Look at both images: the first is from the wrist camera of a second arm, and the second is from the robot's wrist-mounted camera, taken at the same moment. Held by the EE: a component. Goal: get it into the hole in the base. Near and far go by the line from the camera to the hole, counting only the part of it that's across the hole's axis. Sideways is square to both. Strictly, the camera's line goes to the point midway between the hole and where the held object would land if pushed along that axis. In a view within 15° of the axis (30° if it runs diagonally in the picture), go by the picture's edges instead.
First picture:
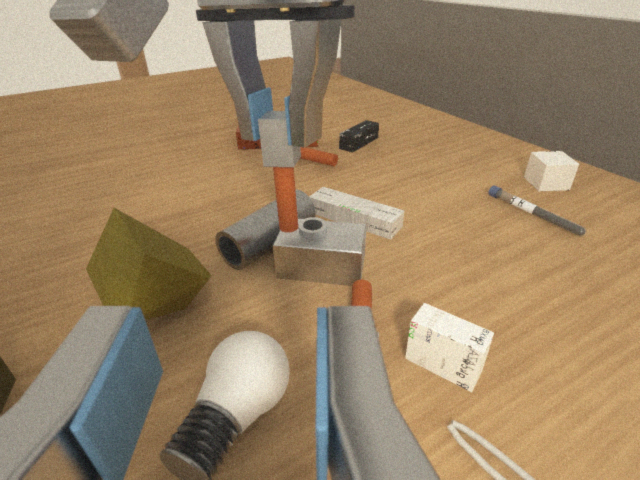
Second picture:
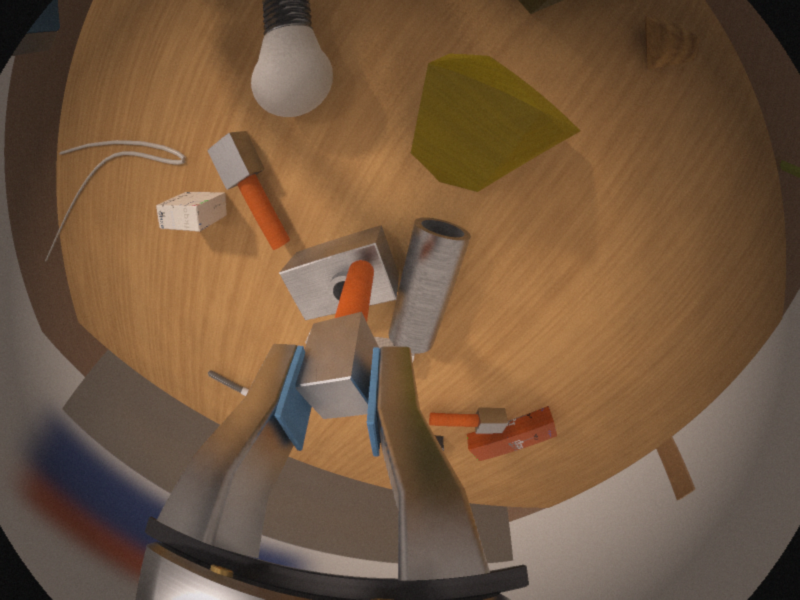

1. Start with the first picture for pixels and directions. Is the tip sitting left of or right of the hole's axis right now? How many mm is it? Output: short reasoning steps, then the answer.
Tip at [289, 227], hole at [312, 224]
Gap along the axis ≈ 3.2 mm
Pushed straight in, it lands at [289, 231]
Its miss has a component of 23.7 px left
Scale that way ≈ 1.38 px/mm
Offset = 23.7 / 1.38 = 17.2 mm
So: 17.2 mm left

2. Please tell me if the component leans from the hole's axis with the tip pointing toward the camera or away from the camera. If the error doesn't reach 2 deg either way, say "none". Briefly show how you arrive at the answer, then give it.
Tip at [289, 227]
50 mm back along its center line: [282, 161]
If it were straight, that would be at [284, 162]
The difference has a component of 1.9 px away from the camera
At about 0.64 px/mm, that's 1.9 / 0.64 = 3.0 mm
Its rear end leans asin(3.0 / 50) = 3° that way, so its tip points toward the camera
So: toward

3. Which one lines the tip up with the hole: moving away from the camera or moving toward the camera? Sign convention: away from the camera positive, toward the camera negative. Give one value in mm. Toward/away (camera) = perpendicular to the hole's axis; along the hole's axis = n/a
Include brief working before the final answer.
The first picture: tip at [289, 227], hole at [312, 224]
The second picture: tip at [361, 271], hole at [345, 292]
Let g be the gap along the axis, d the offset away from the first picture's camera, and s the offset to the right in the first picture
s ≈ -17.2 mm
In the first picture it looks -1.6 mm out along the axis: 0.84 g + 0.54 d + 0.02 s = -1.6
In the second picture it looks 3.8 mm across the axis (right is positive): 0.82 d - 0.57 s = 3.8
Solving: g = 3.2 mm, d = -7.3 mm
So: 7.3

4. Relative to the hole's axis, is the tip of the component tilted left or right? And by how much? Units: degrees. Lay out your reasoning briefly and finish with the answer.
Tip at [289, 227]
50 mm back along its center line: [282, 161]
If it were straight, that would be at [284, 162]
The difference has a component of 1.6 px left
At about 1.55 px/mm, that's 1.6 / 1.55 = 1.0 mm
Its rear end leans asin(1.0 / 50) = 1° that way, so its tip points right
So: 1 deg right
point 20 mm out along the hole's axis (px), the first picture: [311, 201]
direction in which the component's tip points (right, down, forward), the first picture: [0.04, 0.86, 0.52]
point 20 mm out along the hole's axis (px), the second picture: [337, 312]
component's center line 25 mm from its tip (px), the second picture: [355, 299]
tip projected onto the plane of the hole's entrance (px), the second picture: [362, 268]

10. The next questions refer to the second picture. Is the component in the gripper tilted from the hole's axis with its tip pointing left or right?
left

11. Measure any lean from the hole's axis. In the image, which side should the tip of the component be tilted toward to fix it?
Right

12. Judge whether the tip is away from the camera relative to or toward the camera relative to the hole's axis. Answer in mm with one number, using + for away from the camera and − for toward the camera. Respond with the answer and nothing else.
-18.2

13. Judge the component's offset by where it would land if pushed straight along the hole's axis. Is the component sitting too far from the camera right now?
No
